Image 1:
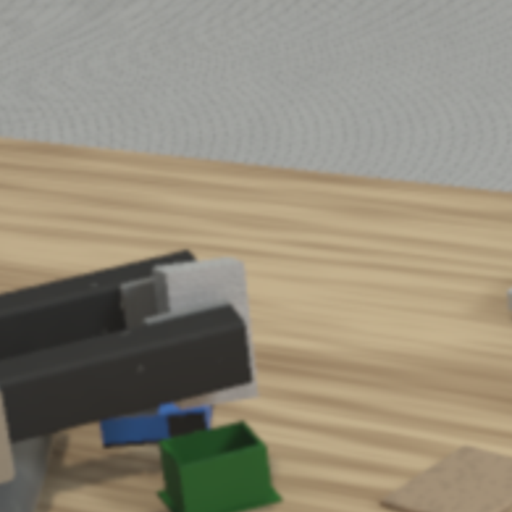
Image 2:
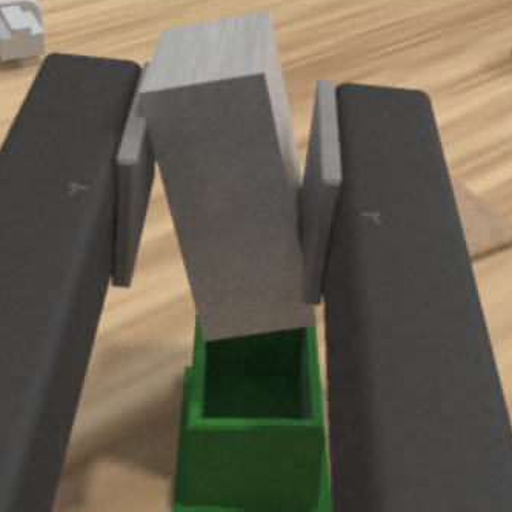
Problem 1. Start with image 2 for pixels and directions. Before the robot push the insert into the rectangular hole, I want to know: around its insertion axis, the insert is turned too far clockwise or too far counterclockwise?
Too far clockwise
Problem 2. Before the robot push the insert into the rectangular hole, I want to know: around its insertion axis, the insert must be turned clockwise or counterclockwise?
Counterclockwise
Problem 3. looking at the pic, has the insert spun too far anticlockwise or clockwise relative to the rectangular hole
clockwise
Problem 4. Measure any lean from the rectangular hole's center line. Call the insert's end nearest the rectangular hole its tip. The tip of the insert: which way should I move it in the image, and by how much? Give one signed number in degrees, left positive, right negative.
13°
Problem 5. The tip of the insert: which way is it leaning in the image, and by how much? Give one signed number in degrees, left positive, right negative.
-13°
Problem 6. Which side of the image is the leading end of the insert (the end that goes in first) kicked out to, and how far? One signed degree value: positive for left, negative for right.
-13°
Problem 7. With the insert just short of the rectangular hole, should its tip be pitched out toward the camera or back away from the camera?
Back away from the camera
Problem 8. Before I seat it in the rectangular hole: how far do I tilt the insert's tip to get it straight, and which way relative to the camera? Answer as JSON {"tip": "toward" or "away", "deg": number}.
{"tip": "away", "deg": 4}
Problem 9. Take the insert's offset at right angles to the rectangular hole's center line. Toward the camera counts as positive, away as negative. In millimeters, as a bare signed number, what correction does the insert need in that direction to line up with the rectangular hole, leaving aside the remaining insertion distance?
1.5
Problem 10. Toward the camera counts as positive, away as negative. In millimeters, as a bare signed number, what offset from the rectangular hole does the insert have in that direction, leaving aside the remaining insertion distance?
-1.5
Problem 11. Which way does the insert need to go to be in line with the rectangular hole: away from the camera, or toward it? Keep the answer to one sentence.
It needs to go toward the camera.
